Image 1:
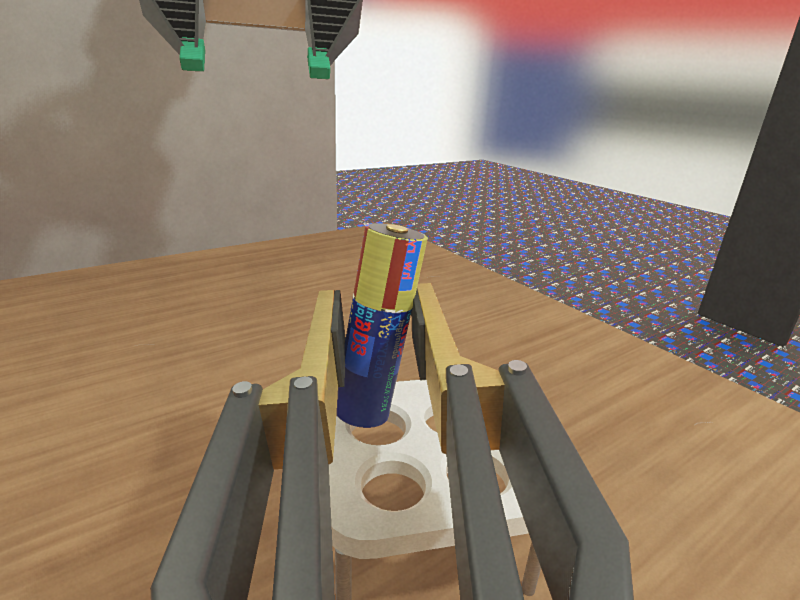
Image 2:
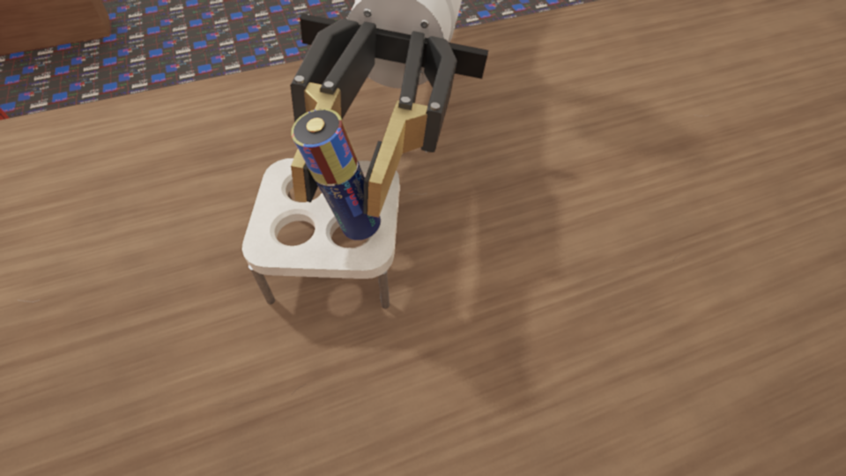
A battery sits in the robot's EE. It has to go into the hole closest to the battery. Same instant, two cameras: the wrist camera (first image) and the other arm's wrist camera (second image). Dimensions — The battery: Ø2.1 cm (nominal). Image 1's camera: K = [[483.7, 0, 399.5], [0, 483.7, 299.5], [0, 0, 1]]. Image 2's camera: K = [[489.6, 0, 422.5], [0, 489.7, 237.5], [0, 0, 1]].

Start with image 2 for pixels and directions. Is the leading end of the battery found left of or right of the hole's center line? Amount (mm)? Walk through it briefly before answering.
Tip at (361, 223), hole at (349, 229)
Gap along the axis ≈ 5.6 mm
Pushed straight in, it lands at (362, 230)
Its miss has a component of 12.4 px right
Scale that way ≈ 1.91 px/mm
Offset = 12.4 / 1.91 = 6.5 mm
Answer: right, 6.5 mm
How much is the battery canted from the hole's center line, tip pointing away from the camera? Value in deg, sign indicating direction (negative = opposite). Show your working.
Tip at (361, 223)
50 mm back along its center line: (331, 159)
If it were straight, that would be at (351, 153)
The difference has a component of 2.3 px closer to the camera
At about 1.62 px/mm, that's 2.3 / 1.62 = 1.4 mm
Its back end leans asin(1.4 / 50) = 2° that way, so its tip points farther from the camera
Answer: 2
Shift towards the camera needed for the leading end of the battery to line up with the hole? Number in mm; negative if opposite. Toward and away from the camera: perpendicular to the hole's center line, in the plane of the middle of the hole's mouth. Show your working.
Image 2: tip at (361, 223), hole at (349, 229)
Image 1: tip at (361, 411), hole at (378, 422)
Let g be the gap along the axis, d the offset away from image 2's camera, and s the offset to the right in image 2
s ≈ 6.5 mm
In image 2 it looks 2.0 mm out along the axis: 0.61 g + 0.79 d - 0.02 s = 2.0
In image 1 it looks 3.6 mm out along the axis: 0.77 g - 0.58 d - 0.27 s = 3.6
Solving: g = 5.7 mm, d = -1.7 mm
Answer: -1.7
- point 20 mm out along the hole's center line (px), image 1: (379, 378)
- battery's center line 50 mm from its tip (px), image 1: (385, 287)
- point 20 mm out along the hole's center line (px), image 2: (345, 205)
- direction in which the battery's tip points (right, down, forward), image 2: [0.15, 0.53, 0.83]
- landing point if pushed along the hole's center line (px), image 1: (360, 423)
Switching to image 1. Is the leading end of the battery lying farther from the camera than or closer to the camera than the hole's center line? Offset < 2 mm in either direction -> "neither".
neither
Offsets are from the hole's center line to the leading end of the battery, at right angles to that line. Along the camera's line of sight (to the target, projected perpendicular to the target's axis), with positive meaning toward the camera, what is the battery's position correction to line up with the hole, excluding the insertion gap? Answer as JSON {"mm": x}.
{"mm": -1.1}
